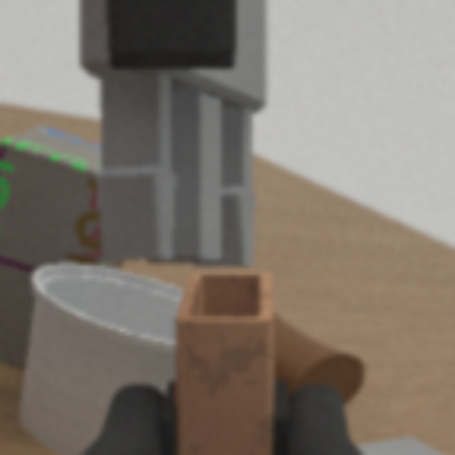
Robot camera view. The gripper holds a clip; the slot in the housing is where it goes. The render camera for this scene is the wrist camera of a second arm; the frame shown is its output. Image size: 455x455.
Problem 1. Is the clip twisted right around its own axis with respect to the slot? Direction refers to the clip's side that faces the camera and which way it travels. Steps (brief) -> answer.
Across its leading end, its midline runs from [154, 263] to [211, 262]
Matched to the slot, that would run from [151, 263] to [214, 263]
So it's rolled about 21° left
Final answer: No

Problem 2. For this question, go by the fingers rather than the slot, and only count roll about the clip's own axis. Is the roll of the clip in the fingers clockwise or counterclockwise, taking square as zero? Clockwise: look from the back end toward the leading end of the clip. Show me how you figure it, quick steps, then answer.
Across its leading end, its midline runs from [154, 263] to [211, 262]
Square in the fingers, that would run from [151, 263] to [214, 263]
So it's rolled about 26° clockwise
Final answer: Clockwise

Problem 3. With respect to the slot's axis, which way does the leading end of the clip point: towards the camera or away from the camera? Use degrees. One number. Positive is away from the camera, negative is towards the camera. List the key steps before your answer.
If it were straight, the clip would be seen about 81° from end-on
It's seen about 92° from end-on
Its back end leans 92 - 81 = 11° away from the camera, so its leading end points towards the camera
Final answer: -11

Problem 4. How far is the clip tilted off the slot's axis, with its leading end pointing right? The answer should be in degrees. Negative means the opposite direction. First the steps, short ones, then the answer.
Leading end at [183, 263]
20 mm back along its center line: [181, 100]
If it were straight, that would be at [180, 98]
The difference has a component of 0.7 px right
At about 8.19 px/mm, that's 0.7 / 8.19 = 0.1 mm
Its back end leans asin(0.1 / 20) = 0° that way
Final answer: 0

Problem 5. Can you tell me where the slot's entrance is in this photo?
[227, 294]

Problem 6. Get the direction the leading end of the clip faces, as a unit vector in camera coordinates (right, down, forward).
[0.00, 1.00, 0.08]

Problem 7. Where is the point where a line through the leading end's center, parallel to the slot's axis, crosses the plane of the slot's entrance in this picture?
[183, 309]

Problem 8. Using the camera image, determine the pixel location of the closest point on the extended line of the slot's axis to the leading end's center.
[227, 250]
